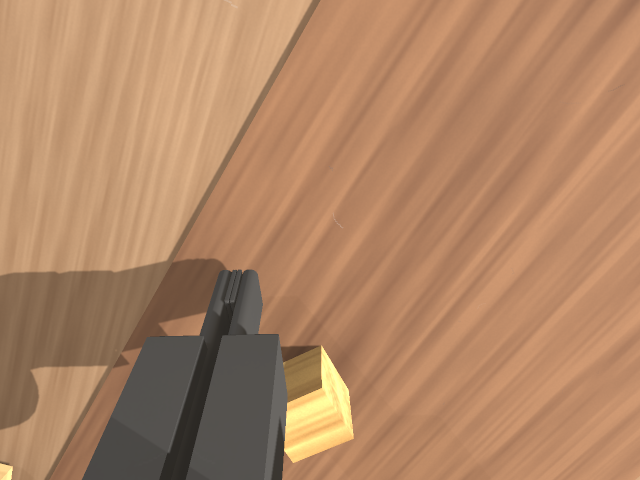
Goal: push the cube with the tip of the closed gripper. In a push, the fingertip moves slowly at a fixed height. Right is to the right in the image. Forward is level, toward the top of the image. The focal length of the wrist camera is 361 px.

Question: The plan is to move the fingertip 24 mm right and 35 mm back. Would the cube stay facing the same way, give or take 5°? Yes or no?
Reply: No
